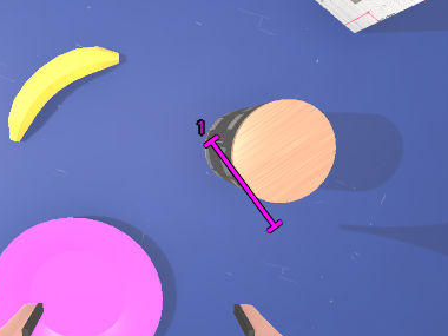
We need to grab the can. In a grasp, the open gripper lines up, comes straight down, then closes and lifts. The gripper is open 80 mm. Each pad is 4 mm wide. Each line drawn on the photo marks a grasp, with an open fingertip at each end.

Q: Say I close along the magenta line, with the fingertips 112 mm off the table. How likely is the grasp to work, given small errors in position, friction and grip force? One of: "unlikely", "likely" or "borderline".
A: unlikely
